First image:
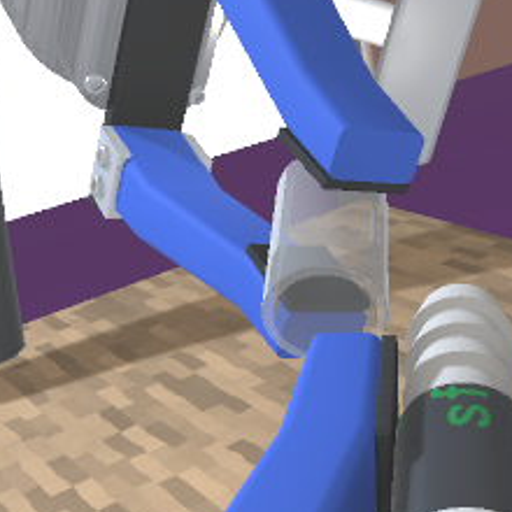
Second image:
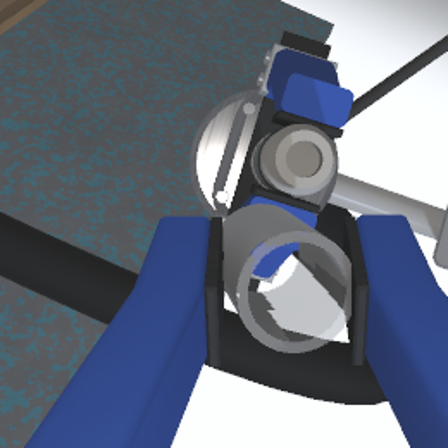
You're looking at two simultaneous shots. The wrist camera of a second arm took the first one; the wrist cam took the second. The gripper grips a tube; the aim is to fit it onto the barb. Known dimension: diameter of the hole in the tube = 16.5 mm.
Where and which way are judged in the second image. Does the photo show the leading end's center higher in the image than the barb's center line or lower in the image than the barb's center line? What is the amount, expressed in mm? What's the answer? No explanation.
19.2 mm lower
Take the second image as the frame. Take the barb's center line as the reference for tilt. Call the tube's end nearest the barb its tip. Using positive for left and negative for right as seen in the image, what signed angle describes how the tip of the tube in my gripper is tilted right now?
7°
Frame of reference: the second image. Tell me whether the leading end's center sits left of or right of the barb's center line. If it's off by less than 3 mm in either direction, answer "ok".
Left
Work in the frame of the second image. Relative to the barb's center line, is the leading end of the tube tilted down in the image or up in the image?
Up
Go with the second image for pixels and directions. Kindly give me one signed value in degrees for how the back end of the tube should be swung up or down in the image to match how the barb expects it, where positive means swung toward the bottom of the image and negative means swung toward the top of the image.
-5°
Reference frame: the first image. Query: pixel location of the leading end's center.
[325, 316]
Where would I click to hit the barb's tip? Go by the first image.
[460, 319]
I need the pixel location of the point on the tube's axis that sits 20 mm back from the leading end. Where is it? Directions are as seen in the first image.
[329, 241]
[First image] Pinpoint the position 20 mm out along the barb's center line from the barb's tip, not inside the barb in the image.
[458, 255]
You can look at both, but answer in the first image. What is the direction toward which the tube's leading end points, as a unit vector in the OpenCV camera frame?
[0.04, 0.59, -0.80]
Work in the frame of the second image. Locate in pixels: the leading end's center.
[260, 252]
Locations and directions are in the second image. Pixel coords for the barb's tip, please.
[304, 159]
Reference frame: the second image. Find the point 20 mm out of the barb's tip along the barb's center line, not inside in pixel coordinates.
[316, 157]
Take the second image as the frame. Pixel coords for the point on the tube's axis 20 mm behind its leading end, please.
[279, 273]
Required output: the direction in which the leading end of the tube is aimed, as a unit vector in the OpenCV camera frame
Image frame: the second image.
[-0.19, -0.04, 0.98]
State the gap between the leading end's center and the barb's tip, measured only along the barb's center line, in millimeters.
7.0
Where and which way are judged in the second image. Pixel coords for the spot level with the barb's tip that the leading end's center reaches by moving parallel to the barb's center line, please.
[258, 249]
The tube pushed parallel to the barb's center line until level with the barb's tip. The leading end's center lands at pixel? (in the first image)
[320, 340]
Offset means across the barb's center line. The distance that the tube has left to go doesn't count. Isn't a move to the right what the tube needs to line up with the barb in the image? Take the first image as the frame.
Yes
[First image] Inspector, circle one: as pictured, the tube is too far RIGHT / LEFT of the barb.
Left
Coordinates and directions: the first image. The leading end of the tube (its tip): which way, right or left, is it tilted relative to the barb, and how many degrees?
Right, 4°
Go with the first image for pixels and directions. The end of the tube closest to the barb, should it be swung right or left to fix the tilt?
It should be swung left.
